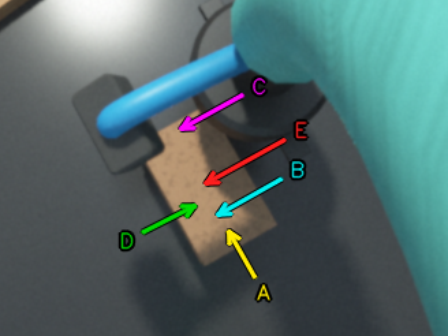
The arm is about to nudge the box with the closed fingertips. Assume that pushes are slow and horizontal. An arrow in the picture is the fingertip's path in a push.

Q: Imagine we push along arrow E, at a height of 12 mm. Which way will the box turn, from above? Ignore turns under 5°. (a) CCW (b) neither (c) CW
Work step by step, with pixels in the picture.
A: The push goes from [284, 140] to [206, 183].
In the picture, it goes mostly left.
The center of mass is at [203, 186].
The push's line passes through the center of mass.
Pushing left, through the center of mass, slides it with almost no turn.
Answer: b
